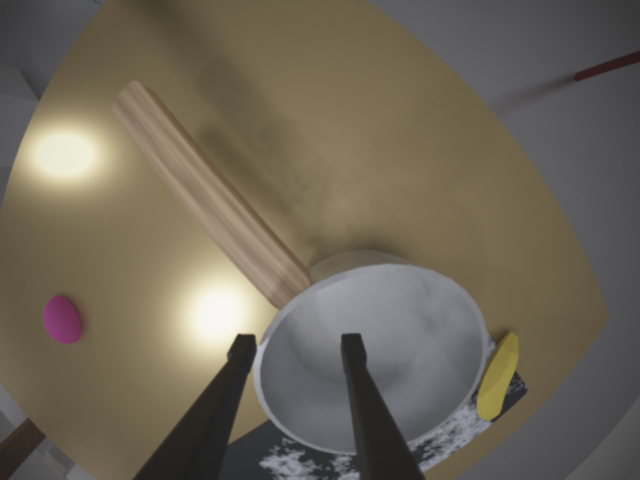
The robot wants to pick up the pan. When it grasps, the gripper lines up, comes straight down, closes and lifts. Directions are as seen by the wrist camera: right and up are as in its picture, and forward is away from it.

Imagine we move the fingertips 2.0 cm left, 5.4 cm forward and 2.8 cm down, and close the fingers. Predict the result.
It's held firmly, and lifts cleanly.

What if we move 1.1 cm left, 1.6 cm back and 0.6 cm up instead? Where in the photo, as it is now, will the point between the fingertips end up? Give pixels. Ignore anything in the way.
[269, 344]

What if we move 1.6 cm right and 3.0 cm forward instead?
[330, 325]

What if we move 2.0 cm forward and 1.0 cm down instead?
[301, 346]

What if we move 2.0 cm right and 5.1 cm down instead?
[337, 427]

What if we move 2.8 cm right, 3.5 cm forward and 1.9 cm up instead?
[351, 291]

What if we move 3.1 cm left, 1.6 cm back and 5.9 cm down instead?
[239, 453]

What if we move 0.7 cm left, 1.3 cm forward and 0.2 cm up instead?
[286, 331]

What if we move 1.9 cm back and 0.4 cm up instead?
[294, 351]
